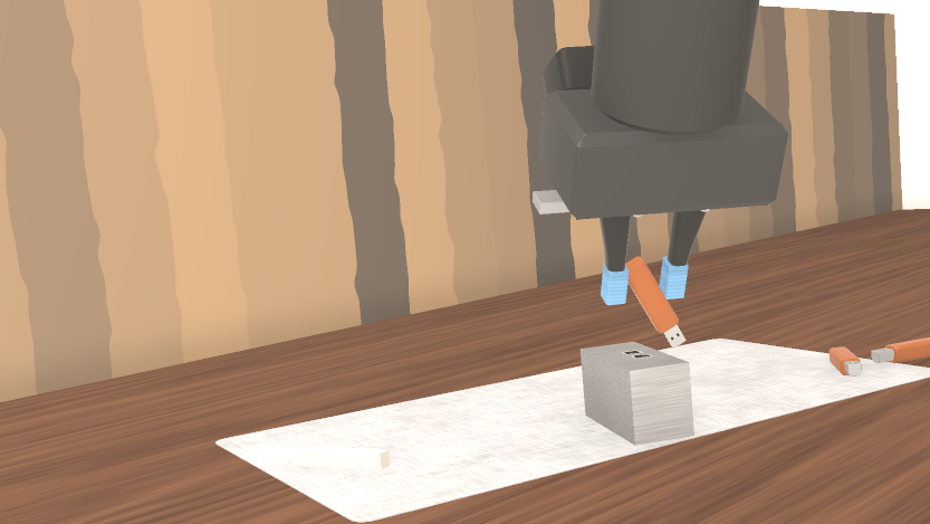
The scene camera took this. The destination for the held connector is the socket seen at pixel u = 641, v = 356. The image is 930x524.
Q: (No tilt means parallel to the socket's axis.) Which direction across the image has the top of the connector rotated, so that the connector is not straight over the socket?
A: Left
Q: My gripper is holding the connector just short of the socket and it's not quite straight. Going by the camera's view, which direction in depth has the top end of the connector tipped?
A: Toward the camera
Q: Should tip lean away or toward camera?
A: toward
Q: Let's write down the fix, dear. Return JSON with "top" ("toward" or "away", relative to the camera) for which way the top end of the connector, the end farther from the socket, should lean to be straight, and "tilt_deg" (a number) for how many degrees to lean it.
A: {"top": "away", "tilt_deg": 22.8}
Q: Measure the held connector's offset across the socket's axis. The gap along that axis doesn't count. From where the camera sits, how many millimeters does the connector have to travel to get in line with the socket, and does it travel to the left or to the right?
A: 19.8 mm, to the left
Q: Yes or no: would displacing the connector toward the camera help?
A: No
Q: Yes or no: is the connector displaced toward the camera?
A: Yes
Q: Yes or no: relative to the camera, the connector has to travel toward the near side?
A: No
